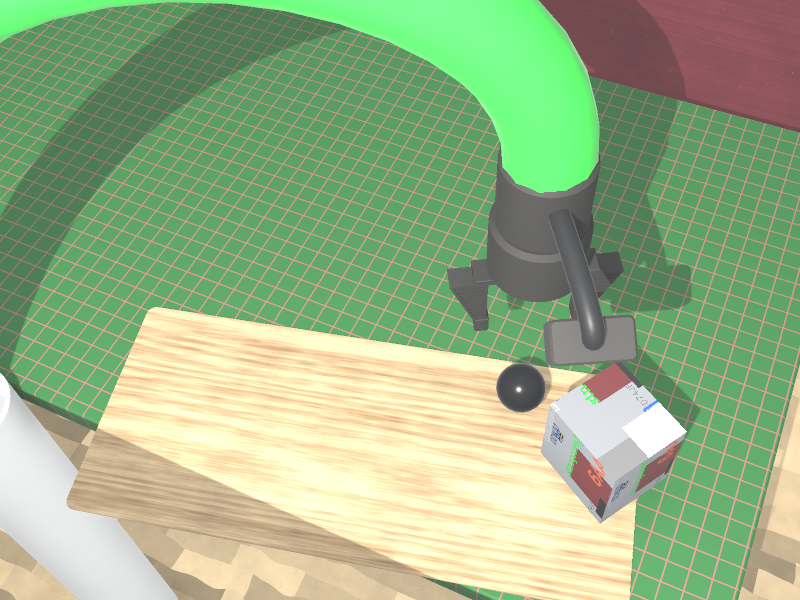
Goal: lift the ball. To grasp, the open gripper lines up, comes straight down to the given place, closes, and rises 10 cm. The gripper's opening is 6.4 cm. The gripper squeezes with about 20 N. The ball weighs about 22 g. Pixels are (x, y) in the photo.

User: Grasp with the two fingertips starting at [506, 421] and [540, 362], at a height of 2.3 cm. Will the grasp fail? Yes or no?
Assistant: No
